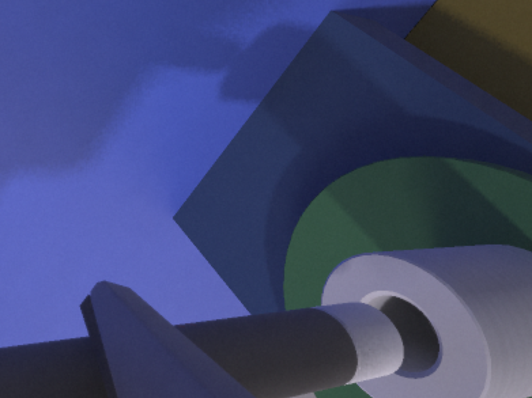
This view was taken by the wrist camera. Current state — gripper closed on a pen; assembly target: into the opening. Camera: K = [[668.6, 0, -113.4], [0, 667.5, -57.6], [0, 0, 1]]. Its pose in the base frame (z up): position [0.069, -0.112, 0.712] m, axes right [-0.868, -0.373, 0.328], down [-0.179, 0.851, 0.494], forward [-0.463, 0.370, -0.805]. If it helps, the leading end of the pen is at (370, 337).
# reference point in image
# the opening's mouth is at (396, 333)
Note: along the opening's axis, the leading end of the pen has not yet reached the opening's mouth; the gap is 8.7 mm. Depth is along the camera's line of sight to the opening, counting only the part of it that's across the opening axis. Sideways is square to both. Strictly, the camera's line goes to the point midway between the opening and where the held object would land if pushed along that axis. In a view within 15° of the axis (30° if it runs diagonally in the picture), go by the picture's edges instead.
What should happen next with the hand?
It's lined up and straight, so push it straight in.

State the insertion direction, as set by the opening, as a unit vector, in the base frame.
[-1.00, 0.00, 0.00]

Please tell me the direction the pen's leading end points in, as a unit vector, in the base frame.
[-1.00, -0.01, 0.00]

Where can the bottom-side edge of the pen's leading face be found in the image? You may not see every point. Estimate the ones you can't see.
(385, 367)

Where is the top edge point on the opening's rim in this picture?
(377, 296)

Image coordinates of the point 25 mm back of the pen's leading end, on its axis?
(278, 353)

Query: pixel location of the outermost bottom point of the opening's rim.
(416, 372)

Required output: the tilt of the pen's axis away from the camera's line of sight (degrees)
29 degrees

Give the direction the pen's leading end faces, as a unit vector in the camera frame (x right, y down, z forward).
[0.87, 0.18, 0.46]

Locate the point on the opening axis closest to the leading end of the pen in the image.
(369, 338)

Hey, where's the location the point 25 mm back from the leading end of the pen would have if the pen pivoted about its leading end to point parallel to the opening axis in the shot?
(279, 353)
